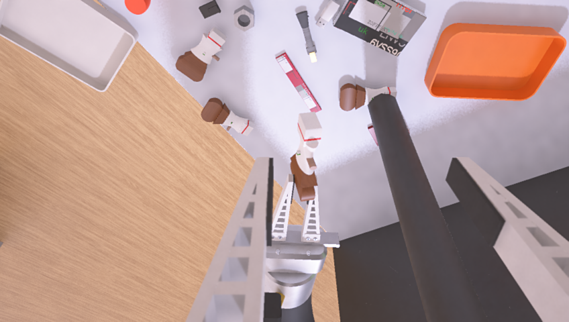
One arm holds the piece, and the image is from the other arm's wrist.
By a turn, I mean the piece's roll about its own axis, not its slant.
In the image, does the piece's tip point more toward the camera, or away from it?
toward
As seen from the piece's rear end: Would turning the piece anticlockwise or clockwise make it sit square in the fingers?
anticlockwise
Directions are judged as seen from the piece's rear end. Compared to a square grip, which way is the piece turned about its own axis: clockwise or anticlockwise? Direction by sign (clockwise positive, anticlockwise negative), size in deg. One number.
13
